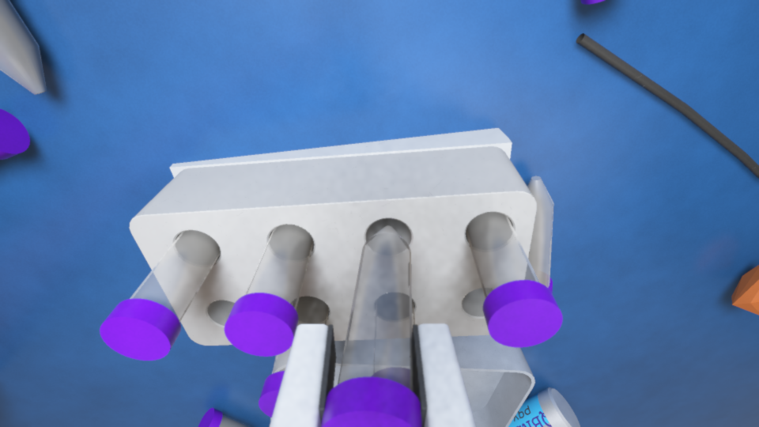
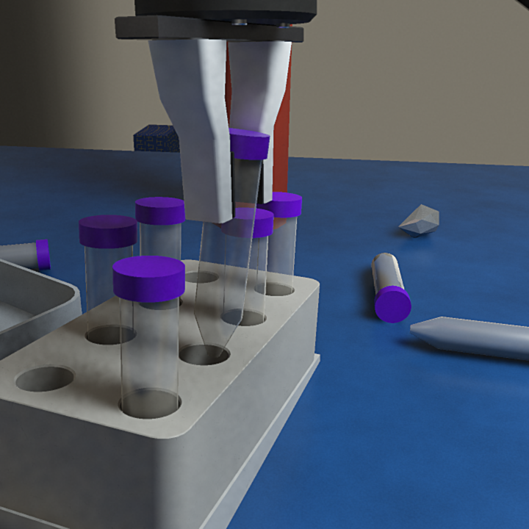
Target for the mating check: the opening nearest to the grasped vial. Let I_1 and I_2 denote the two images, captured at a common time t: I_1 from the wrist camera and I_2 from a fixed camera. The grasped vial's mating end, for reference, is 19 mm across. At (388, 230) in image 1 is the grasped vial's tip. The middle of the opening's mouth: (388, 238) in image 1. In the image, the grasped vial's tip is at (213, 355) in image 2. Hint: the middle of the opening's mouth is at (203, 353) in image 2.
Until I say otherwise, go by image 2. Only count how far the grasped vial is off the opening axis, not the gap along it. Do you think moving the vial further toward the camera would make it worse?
Yes

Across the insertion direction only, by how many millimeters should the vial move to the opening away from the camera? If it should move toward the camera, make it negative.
+2.1 mm

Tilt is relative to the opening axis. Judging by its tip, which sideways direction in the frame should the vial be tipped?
Right

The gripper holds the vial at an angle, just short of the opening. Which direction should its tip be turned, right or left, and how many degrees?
Right, 5 degrees

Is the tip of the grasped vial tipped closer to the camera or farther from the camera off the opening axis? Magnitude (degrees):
Closer, 1 deg
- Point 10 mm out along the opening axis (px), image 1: (388, 253)
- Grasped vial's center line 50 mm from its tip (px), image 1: (381, 316)
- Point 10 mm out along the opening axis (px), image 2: (204, 330)
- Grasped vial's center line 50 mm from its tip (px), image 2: (227, 234)
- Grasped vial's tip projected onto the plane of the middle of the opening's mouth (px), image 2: (213, 355)
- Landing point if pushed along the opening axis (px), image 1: (388, 230)
